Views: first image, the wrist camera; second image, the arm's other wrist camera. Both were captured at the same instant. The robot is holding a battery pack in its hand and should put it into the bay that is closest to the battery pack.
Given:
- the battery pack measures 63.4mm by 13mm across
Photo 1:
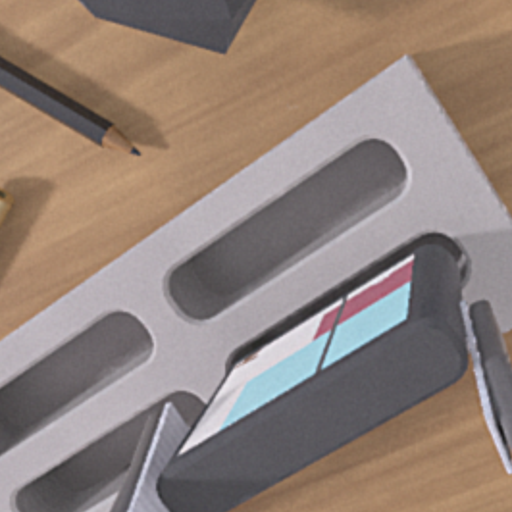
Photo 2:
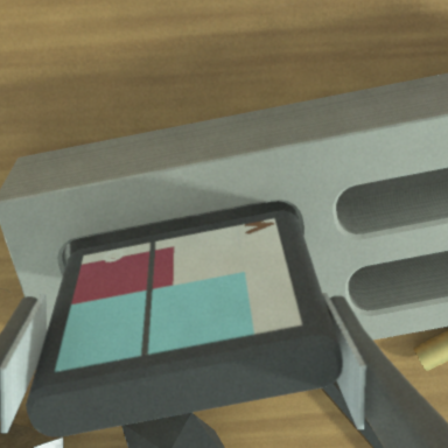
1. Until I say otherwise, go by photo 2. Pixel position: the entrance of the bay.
(180, 245)
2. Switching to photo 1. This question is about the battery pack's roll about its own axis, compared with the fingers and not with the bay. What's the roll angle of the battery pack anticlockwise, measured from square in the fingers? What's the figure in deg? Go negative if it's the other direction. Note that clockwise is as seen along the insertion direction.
+12
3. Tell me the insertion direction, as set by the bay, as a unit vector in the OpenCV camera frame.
[0.09, -0.31, 0.95]
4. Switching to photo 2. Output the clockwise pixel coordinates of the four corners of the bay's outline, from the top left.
(56, 244), (295, 198), (303, 247), (70, 291)
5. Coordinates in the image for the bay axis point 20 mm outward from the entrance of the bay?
(180, 289)
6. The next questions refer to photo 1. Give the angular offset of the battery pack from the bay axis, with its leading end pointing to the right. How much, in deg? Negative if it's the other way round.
0
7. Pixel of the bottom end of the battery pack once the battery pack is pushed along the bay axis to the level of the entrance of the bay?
(341, 324)
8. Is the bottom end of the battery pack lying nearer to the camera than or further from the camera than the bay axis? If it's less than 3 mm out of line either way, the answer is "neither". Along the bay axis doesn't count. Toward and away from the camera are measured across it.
neither
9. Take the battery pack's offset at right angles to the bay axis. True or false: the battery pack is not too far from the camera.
False
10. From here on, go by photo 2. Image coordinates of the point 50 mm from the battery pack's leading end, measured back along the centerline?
(184, 381)
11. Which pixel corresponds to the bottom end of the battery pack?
(183, 248)
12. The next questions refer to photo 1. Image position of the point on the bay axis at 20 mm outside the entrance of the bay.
(333, 352)
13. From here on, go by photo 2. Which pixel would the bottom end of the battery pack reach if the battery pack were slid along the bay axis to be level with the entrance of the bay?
(184, 244)
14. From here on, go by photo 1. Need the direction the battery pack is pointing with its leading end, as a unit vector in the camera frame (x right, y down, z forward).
[0.10, -0.31, 0.94]
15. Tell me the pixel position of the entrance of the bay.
(343, 321)
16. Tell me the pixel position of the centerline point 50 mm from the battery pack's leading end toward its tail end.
(305, 423)
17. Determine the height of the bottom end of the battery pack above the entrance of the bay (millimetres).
1.9 mm
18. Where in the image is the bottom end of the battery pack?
(340, 326)
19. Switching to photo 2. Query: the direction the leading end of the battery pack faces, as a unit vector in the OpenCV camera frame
[-0.04, -0.33, 0.94]
